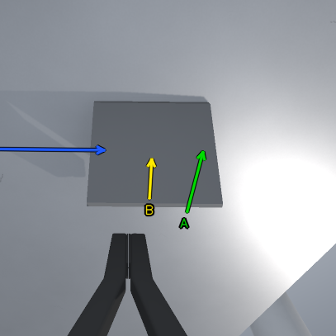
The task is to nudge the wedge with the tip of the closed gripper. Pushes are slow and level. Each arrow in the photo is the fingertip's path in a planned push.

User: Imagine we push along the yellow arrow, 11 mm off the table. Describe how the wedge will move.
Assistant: It slides along with almost no turn.
